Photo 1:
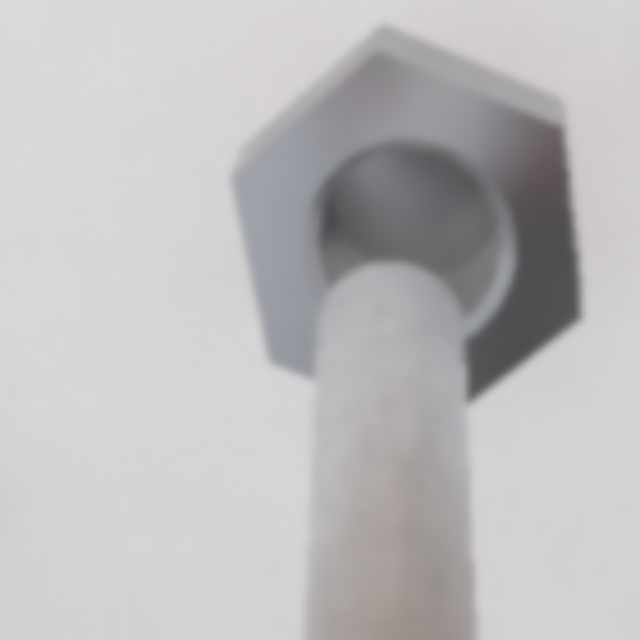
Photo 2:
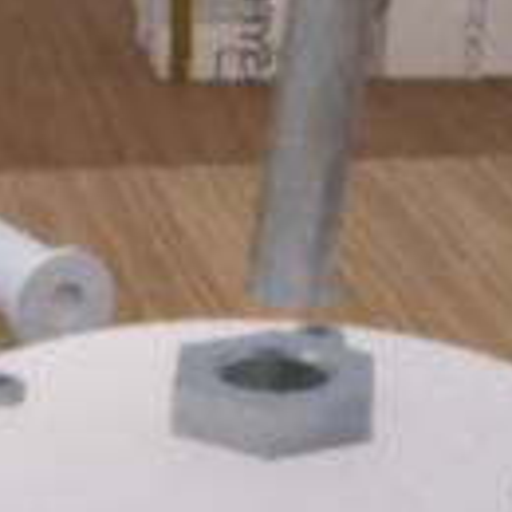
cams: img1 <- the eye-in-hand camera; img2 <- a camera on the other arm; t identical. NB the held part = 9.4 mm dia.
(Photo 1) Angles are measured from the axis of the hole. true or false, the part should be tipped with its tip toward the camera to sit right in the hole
false
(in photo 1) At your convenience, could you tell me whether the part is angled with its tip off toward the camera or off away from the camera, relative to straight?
Toward
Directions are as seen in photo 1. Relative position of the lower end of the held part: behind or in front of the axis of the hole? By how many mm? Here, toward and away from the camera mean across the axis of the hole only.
1.8 mm behind
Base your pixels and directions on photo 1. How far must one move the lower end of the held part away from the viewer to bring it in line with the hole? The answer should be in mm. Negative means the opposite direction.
-1.8
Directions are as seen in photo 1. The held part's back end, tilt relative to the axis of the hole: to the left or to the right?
right
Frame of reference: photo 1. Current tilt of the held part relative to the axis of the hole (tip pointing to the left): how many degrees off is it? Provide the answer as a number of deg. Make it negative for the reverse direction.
5
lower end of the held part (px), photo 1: (390, 332)
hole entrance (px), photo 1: (409, 249)
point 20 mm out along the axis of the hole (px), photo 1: (389, 372)
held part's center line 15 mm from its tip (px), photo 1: (390, 457)
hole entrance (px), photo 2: (275, 369)
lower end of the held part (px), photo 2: (285, 292)
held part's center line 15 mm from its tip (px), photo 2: (307, 162)
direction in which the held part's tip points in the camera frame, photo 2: [-0.17, 0.91, 0.37]
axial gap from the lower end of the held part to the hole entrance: 9.7 mm
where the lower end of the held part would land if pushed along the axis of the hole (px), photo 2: (282, 374)
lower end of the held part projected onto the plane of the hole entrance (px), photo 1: (399, 275)
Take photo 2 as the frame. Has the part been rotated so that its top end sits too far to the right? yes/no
yes
